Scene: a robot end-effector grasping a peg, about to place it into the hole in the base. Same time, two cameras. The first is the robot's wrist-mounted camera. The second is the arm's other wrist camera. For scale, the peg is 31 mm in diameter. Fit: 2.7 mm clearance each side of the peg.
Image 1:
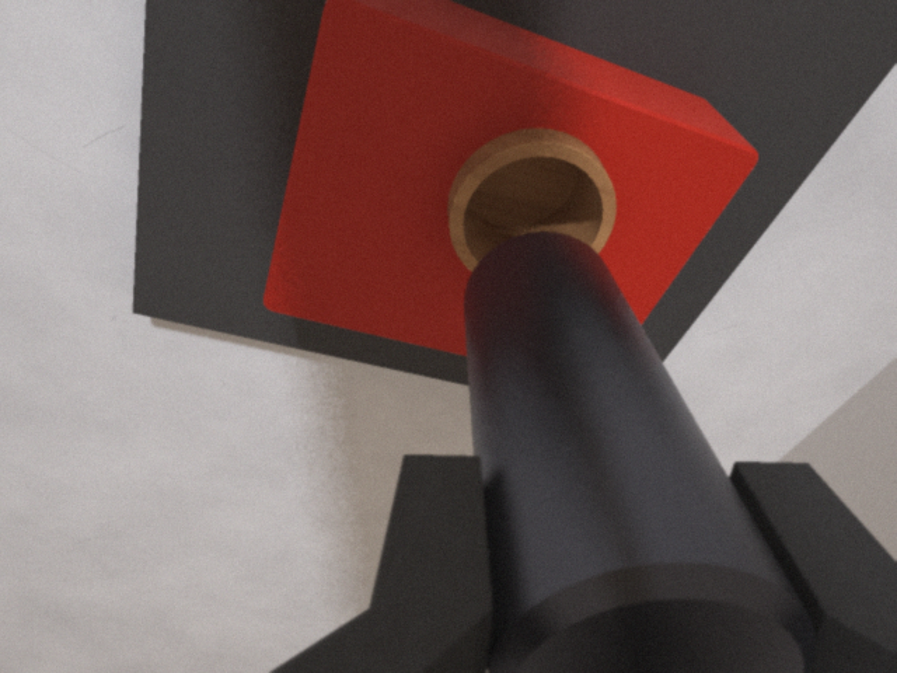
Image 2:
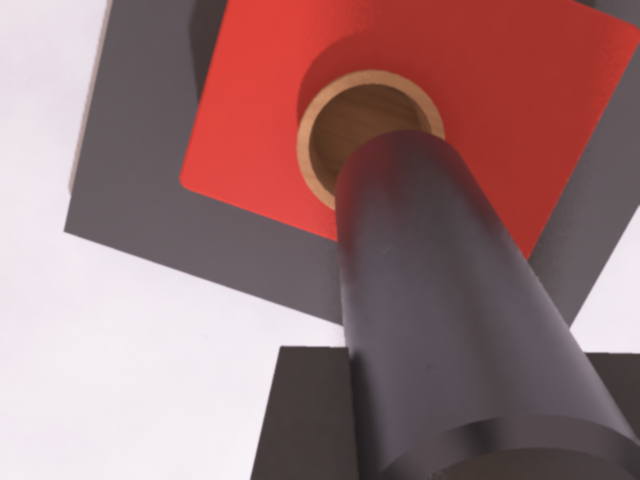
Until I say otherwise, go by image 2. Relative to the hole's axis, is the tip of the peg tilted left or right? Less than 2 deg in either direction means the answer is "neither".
Left
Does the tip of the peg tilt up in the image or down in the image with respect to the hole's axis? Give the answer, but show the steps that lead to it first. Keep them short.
Tip at (401, 191)
50 mm back along its center line: (444, 328)
If it were straight, that would be at (435, 272)
The difference has a component of 59.3 px down in the image
At about 6.12 px/mm, that's 59.3 / 6.12 = 9.7 mm
Its back end leans asin(9.7 / 50) = 11° that way, so its tip points up in the image
=> Up
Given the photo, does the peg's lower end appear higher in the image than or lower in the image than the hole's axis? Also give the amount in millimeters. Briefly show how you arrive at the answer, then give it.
Tip at (401, 191), hole at (370, 148)
Gap along the axis ≈ 37.3 mm
Pushed straight in, it lands at (388, 161)
Its miss has a component of 13.6 px down in the image
Scale that way ≈ 3.4 px/mm
Offset = 13.6 / 3.4 = 4.0 mm
=> 4.0 mm lower
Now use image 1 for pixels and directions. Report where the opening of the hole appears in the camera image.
(532, 222)
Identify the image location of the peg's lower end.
(537, 298)
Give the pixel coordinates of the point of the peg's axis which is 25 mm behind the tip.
(555, 361)
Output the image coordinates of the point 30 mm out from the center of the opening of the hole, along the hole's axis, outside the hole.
(553, 292)
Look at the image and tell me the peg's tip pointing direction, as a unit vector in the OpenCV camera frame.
[-0.01, -0.50, 0.87]
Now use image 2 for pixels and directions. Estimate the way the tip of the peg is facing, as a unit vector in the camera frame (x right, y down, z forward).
[-0.01, -0.50, 0.87]
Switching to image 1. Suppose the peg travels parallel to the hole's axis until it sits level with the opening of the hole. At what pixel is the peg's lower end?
(513, 209)
